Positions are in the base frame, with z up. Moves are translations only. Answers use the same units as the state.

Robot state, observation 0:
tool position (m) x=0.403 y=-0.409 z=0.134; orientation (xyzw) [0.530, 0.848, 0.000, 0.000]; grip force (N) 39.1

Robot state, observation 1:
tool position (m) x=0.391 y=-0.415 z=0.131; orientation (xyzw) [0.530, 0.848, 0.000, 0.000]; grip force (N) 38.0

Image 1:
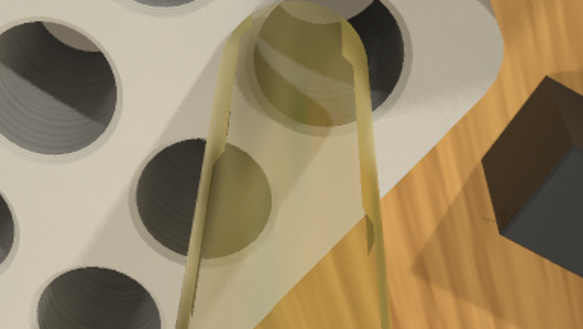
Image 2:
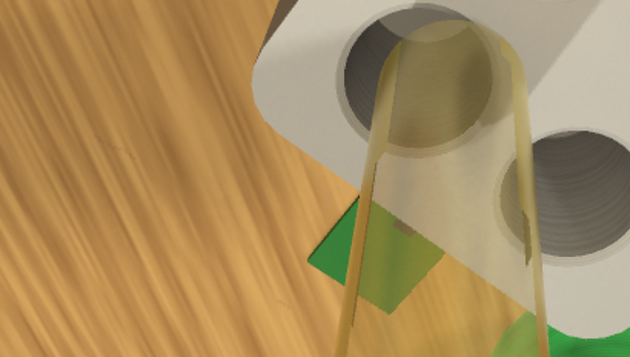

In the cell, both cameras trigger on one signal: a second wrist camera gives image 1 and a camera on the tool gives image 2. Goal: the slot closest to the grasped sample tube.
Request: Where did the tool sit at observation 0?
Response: x=0.403 y=-0.409 z=0.134
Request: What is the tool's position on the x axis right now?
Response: 0.391
